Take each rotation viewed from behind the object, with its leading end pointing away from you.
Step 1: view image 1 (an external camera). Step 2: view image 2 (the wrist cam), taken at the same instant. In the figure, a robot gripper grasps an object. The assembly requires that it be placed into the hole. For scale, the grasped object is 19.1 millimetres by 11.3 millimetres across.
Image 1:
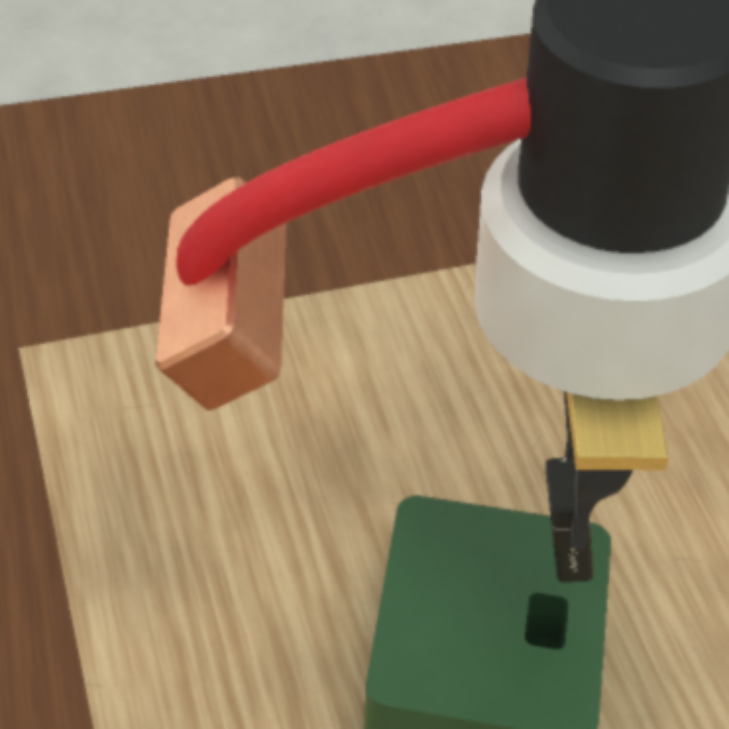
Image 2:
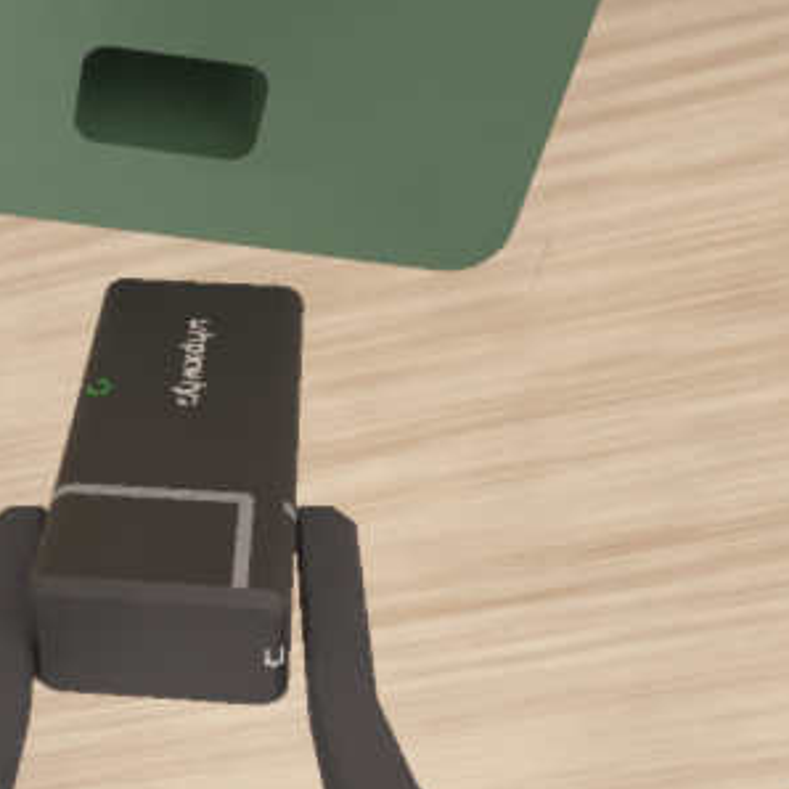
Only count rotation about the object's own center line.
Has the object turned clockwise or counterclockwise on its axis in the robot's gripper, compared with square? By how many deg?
0°
